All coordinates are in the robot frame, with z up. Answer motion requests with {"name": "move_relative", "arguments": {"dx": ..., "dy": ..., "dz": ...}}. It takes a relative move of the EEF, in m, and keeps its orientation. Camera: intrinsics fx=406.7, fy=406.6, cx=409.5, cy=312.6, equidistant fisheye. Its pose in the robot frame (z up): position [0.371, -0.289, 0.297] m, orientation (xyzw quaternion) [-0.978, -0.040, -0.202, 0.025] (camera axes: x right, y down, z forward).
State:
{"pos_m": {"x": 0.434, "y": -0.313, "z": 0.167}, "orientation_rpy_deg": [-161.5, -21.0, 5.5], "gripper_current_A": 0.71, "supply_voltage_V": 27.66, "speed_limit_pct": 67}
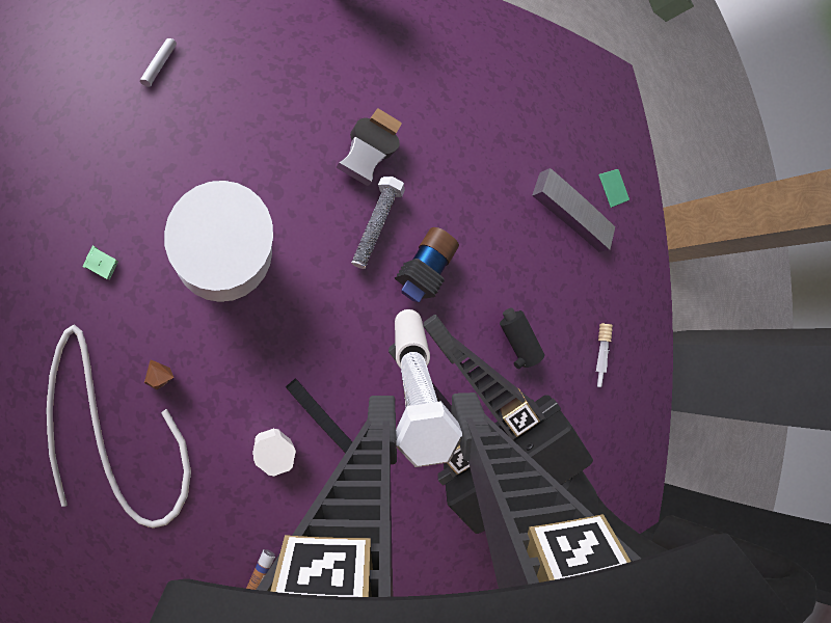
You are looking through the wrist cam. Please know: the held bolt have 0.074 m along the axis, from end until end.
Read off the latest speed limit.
67%

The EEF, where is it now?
{"x": 0.434, "y": -0.313, "z": 0.167}

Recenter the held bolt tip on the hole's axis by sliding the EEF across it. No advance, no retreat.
{"name": "move_relative", "arguments": {"dx": 0.000, "dy": 0.002, "dz": 0.001}}
